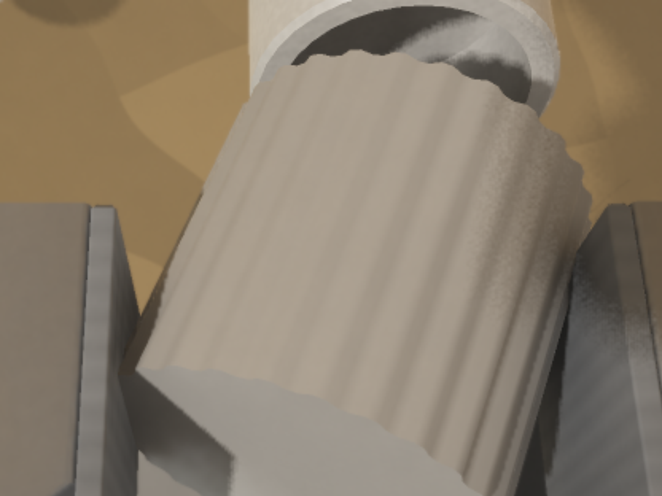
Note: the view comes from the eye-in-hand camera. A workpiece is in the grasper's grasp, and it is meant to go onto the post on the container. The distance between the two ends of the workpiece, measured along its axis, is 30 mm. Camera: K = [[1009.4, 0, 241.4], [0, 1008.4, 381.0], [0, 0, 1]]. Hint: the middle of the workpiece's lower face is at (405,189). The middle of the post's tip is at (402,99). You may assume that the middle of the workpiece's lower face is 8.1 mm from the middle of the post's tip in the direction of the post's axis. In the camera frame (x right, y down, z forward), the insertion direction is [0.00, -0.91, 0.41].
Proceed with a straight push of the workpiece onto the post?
No. Tilt the workpiece's tail end 21 deg to the right and 5 deg away from the viewer, pivoting on its leading end. Move the workpiece 2.5 mm toward the viewer. Then guide it straight on.
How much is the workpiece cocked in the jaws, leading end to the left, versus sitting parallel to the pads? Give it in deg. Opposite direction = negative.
-21
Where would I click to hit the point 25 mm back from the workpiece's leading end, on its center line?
(314,426)
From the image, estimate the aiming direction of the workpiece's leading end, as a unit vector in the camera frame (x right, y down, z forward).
[0.36, -0.85, 0.39]
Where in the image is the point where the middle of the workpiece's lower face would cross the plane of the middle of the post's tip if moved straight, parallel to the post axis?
(399,117)
